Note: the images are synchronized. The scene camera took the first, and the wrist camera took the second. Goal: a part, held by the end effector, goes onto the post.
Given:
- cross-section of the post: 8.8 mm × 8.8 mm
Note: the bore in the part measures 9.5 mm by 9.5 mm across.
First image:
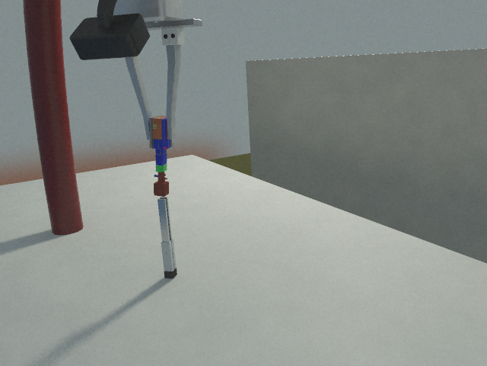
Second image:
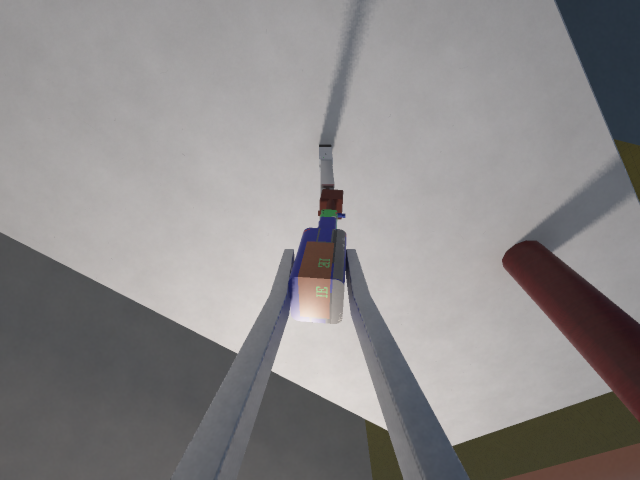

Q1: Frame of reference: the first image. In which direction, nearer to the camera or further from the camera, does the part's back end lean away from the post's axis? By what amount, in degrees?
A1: nearer, 3 deg
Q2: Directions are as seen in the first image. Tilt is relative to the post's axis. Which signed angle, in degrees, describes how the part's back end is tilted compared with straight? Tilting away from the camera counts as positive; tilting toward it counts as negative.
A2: -3°
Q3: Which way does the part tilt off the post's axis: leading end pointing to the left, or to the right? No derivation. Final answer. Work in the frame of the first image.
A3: left
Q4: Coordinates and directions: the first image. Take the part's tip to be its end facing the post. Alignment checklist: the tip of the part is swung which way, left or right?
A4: left
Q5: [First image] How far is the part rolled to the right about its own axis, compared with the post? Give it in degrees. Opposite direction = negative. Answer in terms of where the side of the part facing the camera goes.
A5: -1
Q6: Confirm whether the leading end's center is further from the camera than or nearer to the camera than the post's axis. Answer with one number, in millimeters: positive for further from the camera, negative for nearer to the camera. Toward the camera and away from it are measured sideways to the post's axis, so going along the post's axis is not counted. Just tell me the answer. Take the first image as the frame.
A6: 5.2
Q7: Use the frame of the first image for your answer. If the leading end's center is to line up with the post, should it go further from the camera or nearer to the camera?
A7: nearer
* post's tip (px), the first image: [162, 198]
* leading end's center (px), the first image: [161, 194]
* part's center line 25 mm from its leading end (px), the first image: [161, 173]
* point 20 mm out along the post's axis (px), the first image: [160, 181]
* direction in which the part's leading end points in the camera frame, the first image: [-0.04, 0.96, 0.28]
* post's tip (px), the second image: [327, 191]
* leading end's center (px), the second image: [332, 199]
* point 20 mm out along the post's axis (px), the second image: [328, 204]
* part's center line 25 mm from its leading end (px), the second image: [329, 217]
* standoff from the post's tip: 2.8 mm
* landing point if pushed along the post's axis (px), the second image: [332, 197]
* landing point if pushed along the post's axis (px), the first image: [161, 196]
